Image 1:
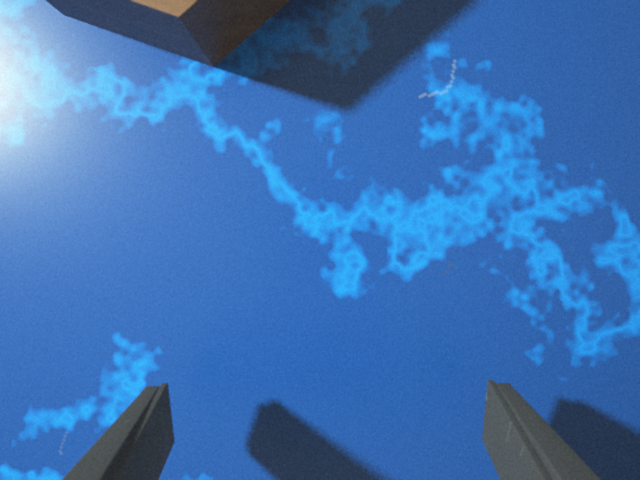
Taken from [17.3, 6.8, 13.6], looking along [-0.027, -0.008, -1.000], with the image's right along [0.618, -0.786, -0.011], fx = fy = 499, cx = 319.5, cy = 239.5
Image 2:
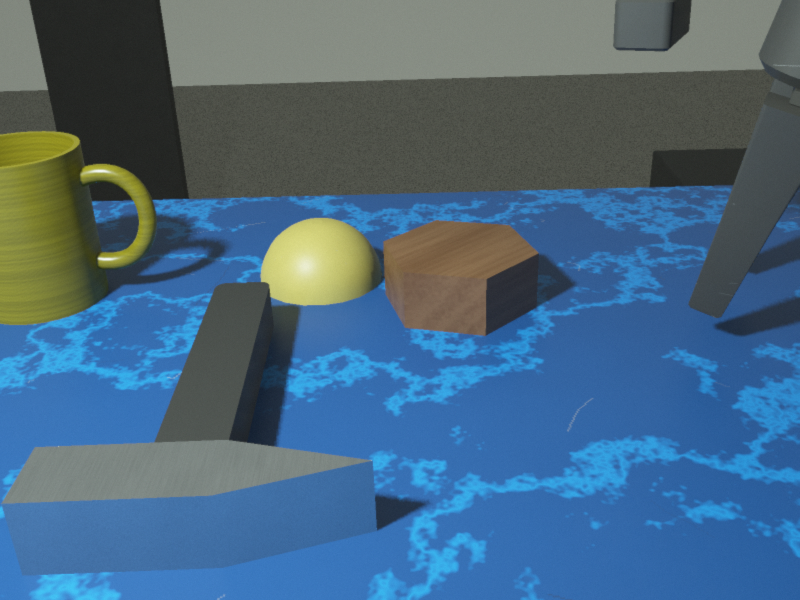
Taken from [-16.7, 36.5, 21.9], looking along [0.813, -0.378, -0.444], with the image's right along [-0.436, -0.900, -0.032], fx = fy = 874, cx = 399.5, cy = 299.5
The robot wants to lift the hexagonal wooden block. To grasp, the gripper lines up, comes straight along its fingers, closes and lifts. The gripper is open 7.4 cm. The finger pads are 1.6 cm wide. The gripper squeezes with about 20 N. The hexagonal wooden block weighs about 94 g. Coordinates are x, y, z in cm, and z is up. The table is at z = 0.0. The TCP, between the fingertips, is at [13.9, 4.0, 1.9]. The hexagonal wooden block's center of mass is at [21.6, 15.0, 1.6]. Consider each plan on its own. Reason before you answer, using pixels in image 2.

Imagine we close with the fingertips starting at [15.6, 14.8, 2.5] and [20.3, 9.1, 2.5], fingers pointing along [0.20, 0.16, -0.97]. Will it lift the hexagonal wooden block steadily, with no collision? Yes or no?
Open fingertips: [523, 301] and [564, 246]
Their height above the table: 2.5 cm
Way in: clear.
The fingers overlap it by 0.6 cm from their tips.
They meet a corner or a slope.
That's too steep for friction to hold.
Answer: No

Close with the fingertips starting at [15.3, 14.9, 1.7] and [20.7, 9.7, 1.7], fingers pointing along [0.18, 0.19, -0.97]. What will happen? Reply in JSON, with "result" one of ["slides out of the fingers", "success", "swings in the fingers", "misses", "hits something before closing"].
Open fingertips: [524, 318] and [549, 259]
Their height above the table: 1.7 cm
Way in: clear.
The fingers overlap it by 1.5 cm from their tips.
They meet a corner or a slope.
That's too steep for friction to hold.
Answer: {"result": "slides out of the fingers"}
